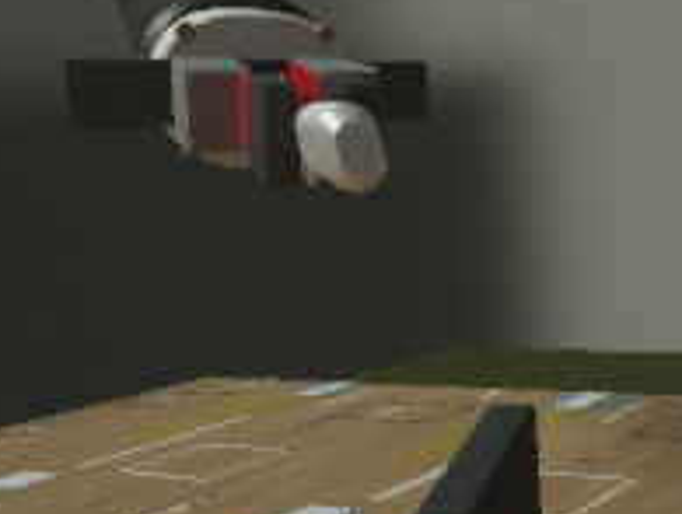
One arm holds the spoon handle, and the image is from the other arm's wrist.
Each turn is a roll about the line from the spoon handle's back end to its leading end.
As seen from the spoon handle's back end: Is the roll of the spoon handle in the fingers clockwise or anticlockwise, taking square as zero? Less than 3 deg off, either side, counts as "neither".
clockwise
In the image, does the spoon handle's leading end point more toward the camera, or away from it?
toward
